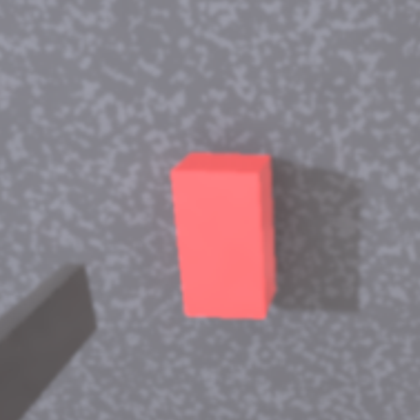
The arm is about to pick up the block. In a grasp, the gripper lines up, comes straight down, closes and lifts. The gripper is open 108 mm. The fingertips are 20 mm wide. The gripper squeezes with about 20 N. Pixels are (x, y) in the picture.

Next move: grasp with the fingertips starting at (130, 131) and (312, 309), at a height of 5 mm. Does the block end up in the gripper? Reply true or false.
true
